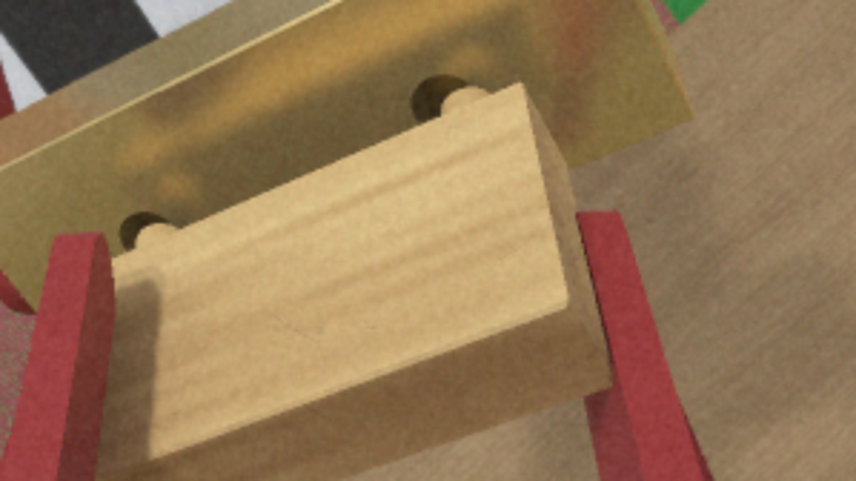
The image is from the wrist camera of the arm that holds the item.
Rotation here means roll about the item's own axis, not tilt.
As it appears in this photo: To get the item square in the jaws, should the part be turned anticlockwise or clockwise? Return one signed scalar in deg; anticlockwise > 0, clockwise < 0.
-26

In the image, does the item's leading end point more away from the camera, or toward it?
Away

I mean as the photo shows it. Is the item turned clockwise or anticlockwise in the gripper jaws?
Anticlockwise

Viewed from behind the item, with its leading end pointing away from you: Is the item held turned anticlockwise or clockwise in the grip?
Anticlockwise

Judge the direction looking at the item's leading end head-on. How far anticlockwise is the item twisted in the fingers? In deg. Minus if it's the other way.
-26
